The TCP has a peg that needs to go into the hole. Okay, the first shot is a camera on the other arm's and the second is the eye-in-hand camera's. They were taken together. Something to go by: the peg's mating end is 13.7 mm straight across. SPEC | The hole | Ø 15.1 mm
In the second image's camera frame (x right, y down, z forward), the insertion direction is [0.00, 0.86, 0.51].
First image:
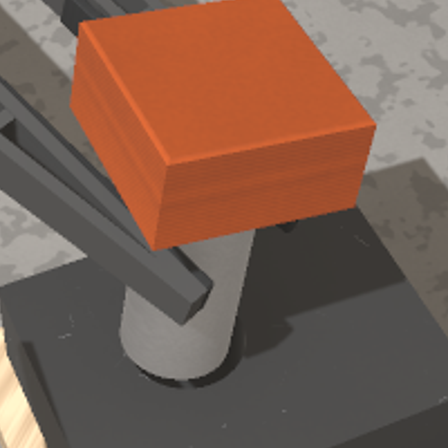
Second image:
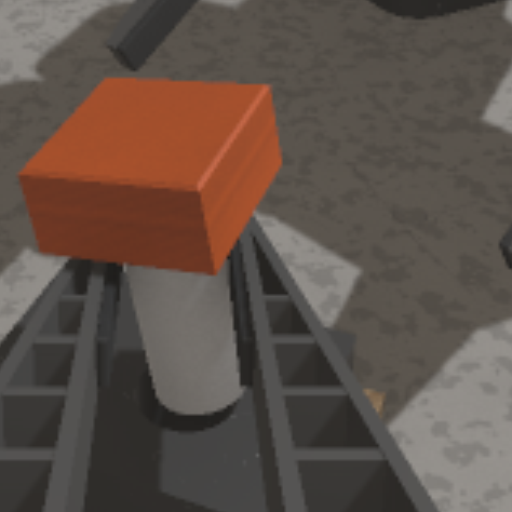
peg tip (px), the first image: [174, 337]
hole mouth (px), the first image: [186, 339]
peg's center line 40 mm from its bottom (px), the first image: [222, 88]
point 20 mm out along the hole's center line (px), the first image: [185, 237]
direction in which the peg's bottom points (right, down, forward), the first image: [-0.13, 0.76, 0.63]
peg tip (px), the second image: [201, 380]
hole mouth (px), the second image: [186, 393]
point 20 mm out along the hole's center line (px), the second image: [187, 285]
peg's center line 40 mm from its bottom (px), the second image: [150, 143]
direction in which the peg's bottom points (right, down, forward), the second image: [0.17, 0.86, 0.47]
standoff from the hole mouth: 3 mm
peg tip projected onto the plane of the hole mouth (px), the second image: [201, 393]
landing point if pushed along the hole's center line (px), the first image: [175, 349]
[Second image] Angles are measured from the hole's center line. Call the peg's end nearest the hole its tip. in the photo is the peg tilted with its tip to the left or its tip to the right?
right
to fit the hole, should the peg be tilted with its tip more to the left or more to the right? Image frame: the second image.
left
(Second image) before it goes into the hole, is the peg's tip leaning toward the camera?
yes
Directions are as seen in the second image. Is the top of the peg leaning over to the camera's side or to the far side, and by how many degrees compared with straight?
To the far side, 2 degrees.
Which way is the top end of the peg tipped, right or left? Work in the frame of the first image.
It's tipped right.
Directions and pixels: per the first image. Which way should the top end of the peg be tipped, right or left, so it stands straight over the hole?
It should be tipped left.
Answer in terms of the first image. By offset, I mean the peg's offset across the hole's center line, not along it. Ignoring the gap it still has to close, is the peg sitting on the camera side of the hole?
Yes
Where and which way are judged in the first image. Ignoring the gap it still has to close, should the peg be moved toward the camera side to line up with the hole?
No
